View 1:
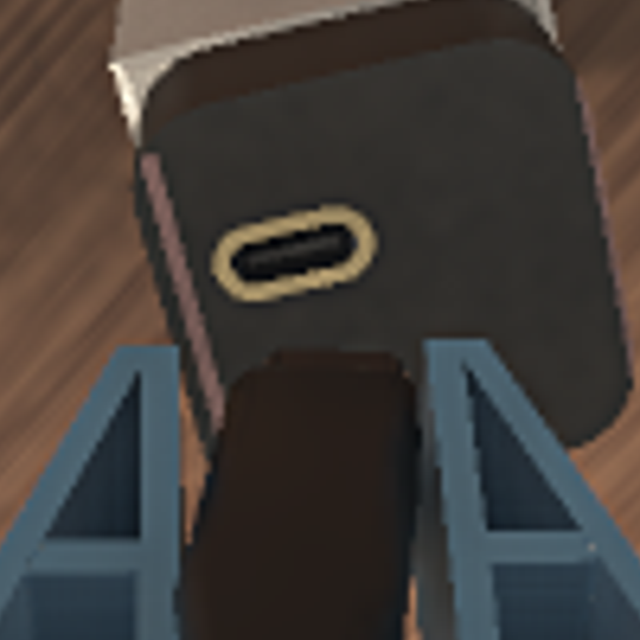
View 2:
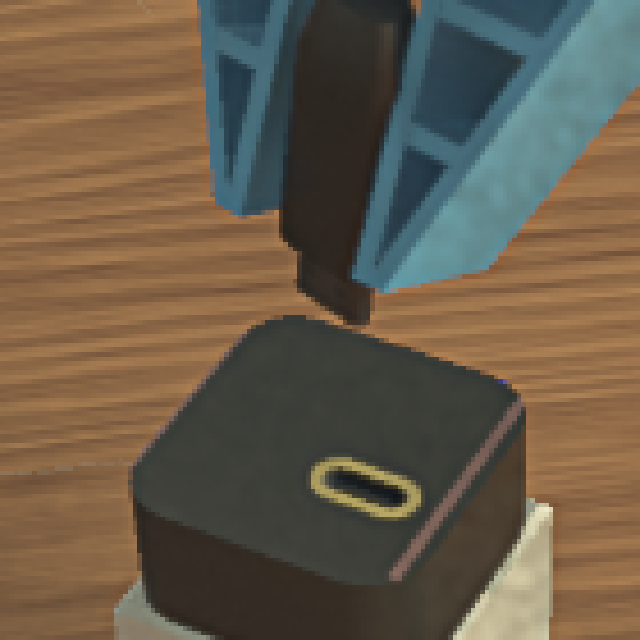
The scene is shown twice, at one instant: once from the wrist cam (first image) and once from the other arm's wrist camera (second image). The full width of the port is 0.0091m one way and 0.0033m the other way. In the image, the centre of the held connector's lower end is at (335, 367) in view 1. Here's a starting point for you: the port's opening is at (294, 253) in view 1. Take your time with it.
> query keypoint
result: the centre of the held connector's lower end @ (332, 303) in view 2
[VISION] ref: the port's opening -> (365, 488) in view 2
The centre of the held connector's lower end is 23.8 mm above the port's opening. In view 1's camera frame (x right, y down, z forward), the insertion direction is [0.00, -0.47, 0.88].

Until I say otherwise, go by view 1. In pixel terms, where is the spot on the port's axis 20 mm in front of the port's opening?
(307, 368)

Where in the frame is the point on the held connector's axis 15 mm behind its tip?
(314, 488)

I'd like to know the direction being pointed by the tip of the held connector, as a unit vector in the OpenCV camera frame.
[0.14, -0.49, 0.86]

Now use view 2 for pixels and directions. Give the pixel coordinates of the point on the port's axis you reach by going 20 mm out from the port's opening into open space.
(358, 331)

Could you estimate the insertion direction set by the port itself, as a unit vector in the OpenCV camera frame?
[-0.01, 0.70, 0.71]

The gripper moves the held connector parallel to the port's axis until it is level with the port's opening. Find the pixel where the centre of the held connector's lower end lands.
(342, 491)

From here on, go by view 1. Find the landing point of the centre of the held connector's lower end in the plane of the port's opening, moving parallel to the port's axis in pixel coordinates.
(315, 230)

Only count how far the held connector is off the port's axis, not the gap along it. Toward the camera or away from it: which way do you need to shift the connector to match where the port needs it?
Away

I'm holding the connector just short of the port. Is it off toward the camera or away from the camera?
It's off toward the camera.

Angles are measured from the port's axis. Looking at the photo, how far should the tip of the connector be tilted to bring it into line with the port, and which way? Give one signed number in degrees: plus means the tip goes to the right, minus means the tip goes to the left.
-8°

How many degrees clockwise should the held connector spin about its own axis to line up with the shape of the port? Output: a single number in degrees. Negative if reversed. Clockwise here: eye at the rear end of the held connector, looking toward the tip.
-13
